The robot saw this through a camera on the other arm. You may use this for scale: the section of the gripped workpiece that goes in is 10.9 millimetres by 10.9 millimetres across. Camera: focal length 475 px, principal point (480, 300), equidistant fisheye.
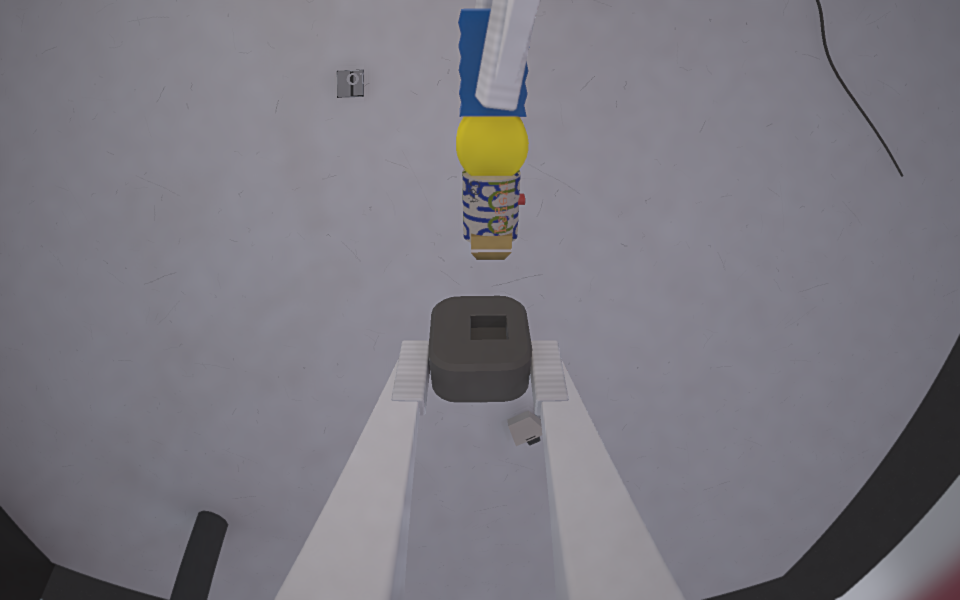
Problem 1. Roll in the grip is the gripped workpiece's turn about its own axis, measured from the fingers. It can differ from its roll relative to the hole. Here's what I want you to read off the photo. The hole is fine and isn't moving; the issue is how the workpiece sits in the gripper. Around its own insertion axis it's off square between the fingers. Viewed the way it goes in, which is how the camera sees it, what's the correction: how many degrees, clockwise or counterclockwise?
10 degrees counterclockwise
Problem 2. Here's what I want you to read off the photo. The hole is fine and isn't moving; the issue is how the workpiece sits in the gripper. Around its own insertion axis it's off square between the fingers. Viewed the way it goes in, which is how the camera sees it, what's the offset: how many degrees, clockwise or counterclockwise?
10 degrees clockwise
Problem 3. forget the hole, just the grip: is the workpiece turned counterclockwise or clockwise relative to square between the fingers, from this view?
clockwise
